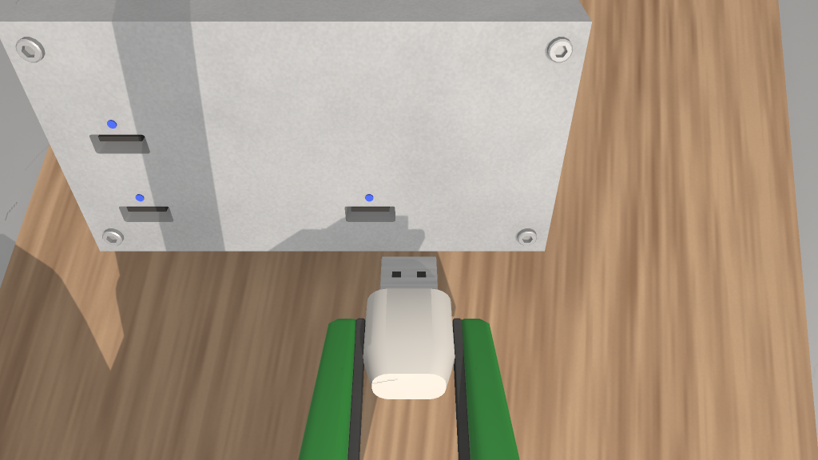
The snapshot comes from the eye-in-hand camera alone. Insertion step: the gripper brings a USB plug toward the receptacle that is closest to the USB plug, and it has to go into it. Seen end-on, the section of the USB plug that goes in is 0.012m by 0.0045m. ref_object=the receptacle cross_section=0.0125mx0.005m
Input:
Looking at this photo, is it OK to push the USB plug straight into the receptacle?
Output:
No. Shift the USB plug 9.6 mm left and 2.7 mm farther from the camera. Then guide it straight in.

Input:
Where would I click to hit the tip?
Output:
[409, 263]

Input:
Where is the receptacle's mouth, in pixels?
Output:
[370, 214]

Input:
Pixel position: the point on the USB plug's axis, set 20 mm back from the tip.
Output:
[409, 334]

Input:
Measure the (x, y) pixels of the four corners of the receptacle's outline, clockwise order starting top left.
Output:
[344, 206], [395, 206], [395, 221], [345, 221]

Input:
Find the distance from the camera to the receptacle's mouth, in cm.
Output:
14.7 cm

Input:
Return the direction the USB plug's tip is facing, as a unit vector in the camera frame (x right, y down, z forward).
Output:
[0.00, -0.65, 0.76]

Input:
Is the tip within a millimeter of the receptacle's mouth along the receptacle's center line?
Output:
no

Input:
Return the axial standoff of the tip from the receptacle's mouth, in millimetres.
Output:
20.0

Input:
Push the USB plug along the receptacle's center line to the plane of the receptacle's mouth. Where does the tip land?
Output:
[409, 207]

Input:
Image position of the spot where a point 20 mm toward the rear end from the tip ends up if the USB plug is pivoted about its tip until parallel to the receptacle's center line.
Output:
[409, 334]
